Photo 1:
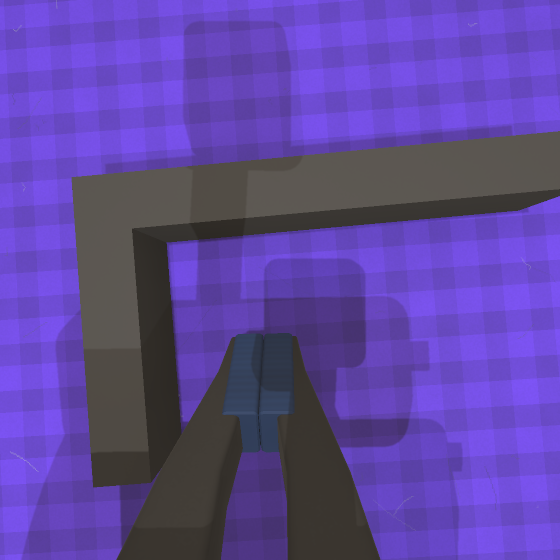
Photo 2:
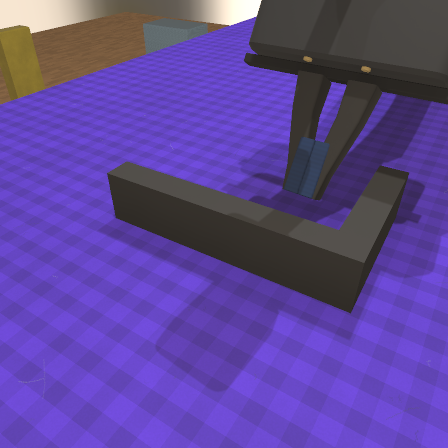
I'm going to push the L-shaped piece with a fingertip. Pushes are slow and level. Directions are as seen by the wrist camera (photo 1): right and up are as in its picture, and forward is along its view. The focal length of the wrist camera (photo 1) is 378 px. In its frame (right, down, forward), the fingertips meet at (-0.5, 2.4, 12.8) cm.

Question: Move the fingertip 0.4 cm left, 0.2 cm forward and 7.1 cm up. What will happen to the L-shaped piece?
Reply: It slides along with almost no turn.

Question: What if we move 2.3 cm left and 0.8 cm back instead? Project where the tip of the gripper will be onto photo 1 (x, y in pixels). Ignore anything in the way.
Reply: (191, 356)
